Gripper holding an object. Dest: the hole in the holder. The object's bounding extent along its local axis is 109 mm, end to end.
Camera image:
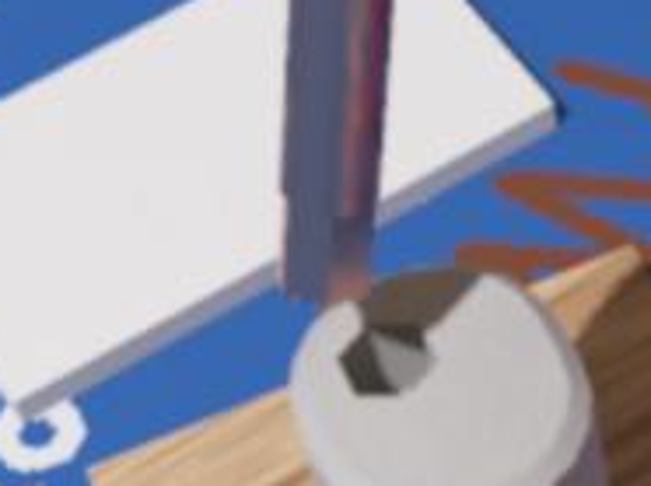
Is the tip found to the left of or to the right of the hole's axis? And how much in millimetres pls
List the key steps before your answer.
Tip at (323, 284), hole at (387, 359)
Gap along the axis ≈ 11.5 mm
Pushed straight in, it lands at (344, 362)
Its miss has a component of 42.1 px to the left
Scale that way ≈ 11.49 px/mm
Offset = 42.1 / 11.49 = 3.7 mm
So: left, 3.7 mm
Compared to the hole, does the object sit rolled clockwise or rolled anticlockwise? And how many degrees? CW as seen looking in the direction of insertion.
clockwise, 16 degrees
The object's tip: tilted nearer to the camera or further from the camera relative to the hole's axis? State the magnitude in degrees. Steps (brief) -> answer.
Tip at (323, 284)
20 mm back along its center line: (336, 86)
If it were straight, that would be at (282, 136)
The difference has a component of 46.0 px further from the camera
At about 9.35 px/mm, that's 46.0 / 9.35 = 4.9 mm
Its top leans asin(4.9 / 20) = 14° that way, so its tip points nearer to the camera
So: nearer, 14 degrees
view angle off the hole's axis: 37 degrees
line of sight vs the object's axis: 54 degrees
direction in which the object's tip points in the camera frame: [-0.15, 0.79, 0.59]
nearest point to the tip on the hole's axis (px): (367, 281)
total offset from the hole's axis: 3.8 mm
